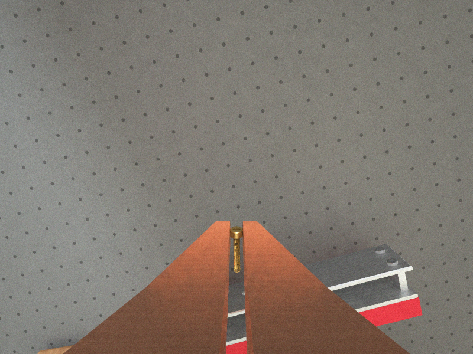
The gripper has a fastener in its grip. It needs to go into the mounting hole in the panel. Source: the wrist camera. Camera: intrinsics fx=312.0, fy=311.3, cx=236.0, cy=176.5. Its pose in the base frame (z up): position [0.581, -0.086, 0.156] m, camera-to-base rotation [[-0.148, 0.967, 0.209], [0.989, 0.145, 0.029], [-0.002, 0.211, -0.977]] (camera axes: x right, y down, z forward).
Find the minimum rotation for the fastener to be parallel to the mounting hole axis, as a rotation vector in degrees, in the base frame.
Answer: [4, -9, 16]
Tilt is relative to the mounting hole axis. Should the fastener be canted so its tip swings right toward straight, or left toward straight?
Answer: Right
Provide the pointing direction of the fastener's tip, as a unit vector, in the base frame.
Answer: [0.97, 0.16, -0.17]
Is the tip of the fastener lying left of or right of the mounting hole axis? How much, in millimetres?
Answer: Left, 1 mm
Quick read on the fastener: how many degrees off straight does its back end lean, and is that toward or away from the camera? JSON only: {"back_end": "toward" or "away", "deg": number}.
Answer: {"back_end": "toward", "deg": 12}
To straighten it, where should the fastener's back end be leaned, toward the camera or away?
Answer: It should be leaned away from the camera.
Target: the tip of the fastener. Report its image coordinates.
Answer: [237, 270]
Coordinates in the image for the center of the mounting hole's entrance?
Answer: [245, 292]
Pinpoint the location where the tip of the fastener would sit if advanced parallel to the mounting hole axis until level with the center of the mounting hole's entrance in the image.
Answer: [244, 293]
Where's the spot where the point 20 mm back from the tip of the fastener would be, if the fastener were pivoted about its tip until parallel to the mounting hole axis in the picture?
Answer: [224, 230]
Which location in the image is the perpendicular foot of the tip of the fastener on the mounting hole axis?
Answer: [238, 270]
